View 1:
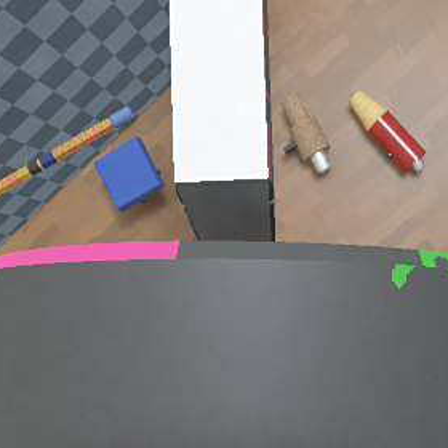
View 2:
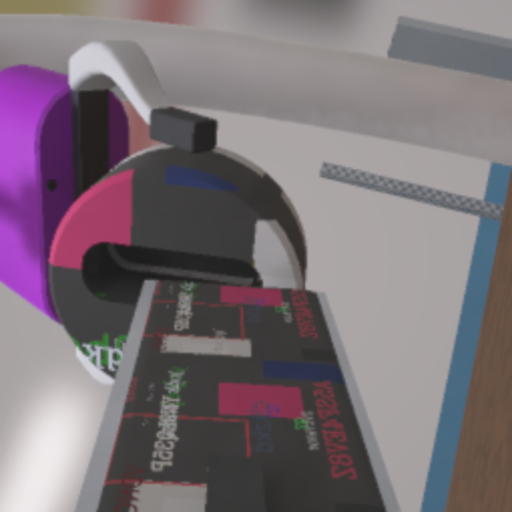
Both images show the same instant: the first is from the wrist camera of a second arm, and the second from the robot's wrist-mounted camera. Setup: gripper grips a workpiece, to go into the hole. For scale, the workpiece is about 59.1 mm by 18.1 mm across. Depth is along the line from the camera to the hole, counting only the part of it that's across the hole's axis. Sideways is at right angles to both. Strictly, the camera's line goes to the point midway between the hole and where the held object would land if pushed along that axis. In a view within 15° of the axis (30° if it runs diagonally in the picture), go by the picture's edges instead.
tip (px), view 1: (234, 233)
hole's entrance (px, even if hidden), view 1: (217, 276)
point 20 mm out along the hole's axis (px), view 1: (217, 163)
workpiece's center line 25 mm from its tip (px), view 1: (230, 122)
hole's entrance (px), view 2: (170, 281)
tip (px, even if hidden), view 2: (235, 308)
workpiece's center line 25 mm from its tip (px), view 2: (236, 346)
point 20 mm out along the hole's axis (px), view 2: (156, 307)
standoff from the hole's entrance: 11.4 mm
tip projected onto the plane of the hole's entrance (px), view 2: (239, 293)
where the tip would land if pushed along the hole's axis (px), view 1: (233, 286)

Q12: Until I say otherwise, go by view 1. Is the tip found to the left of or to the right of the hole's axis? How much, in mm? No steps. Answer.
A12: 3.3 mm right

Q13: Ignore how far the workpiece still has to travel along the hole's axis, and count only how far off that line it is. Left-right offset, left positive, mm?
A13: -3.3 mm

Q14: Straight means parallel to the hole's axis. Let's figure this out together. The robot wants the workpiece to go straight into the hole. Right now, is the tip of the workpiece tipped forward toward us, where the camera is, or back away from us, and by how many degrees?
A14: Forward toward us, 9 degrees.

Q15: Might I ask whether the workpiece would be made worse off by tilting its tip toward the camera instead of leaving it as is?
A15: Yes

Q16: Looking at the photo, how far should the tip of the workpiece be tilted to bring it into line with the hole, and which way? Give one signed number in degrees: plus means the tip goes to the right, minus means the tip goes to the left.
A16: -2°

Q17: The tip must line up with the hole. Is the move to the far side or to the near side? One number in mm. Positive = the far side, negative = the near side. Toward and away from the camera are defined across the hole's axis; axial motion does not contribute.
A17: -24.0
